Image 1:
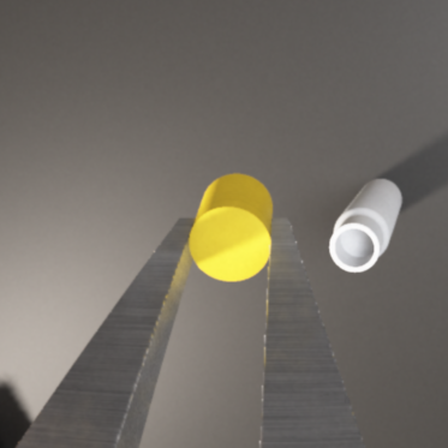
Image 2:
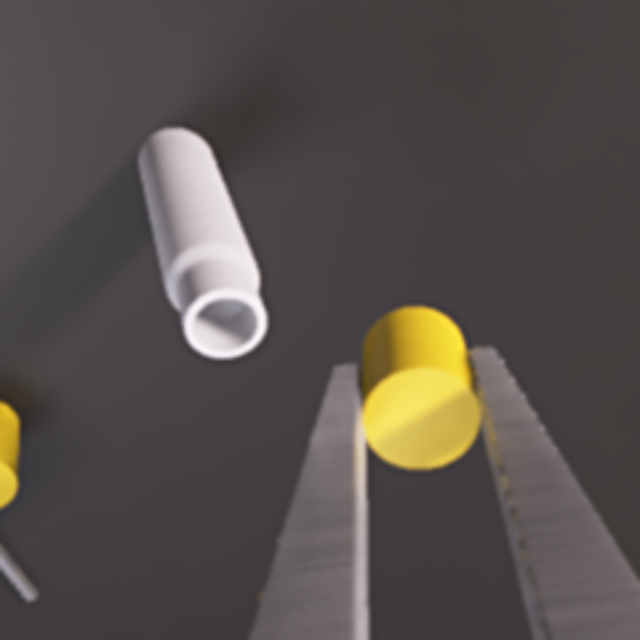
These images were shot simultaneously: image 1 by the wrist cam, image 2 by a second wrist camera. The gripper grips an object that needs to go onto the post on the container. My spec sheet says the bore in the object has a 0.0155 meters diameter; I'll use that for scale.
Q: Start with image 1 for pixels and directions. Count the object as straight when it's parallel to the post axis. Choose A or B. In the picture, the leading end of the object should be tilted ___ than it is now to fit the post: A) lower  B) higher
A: A
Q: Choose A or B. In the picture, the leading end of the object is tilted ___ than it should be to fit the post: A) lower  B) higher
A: B
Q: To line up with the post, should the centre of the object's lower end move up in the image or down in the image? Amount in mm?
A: 12.1 mm down
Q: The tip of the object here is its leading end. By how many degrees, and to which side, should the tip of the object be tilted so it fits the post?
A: 14° to the right
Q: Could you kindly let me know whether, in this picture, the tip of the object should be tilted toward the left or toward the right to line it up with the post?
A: The tip should be tilted toward the right.
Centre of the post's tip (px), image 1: [354, 248]
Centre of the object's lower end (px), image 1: [237, 206]
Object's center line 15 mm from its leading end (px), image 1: [232, 228]
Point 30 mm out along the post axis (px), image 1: [336, 281]
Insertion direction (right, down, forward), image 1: [0.21, -0.16, 0.97]
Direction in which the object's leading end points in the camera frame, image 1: [-0.04, -0.34, 0.94]
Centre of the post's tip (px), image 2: [226, 325]
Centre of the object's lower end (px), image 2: [413, 353]
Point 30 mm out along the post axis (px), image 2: [257, 427]
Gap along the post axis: 7.9 mm
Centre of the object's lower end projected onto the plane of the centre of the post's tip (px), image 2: [400, 332]
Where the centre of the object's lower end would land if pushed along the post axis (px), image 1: [246, 201]
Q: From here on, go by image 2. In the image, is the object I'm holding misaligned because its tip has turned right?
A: Yes
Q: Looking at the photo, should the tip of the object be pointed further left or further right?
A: It should be pointed further left.
